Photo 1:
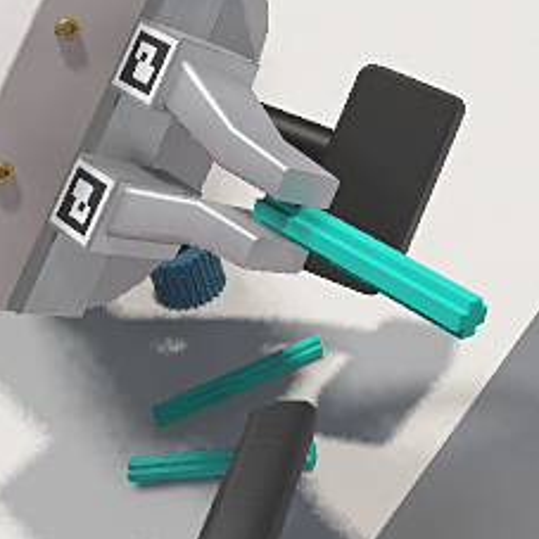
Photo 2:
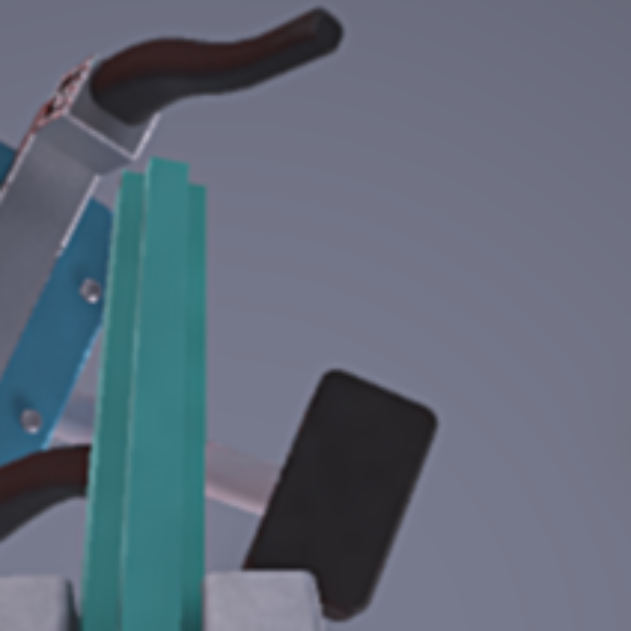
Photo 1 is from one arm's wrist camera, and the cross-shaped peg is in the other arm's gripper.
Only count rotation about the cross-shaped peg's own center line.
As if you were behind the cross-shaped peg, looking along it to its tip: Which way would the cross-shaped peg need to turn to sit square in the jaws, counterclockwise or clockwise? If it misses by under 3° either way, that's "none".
Counterclockwise

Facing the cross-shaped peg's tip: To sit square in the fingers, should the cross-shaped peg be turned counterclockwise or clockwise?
Clockwise

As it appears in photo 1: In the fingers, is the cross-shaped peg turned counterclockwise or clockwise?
Counterclockwise
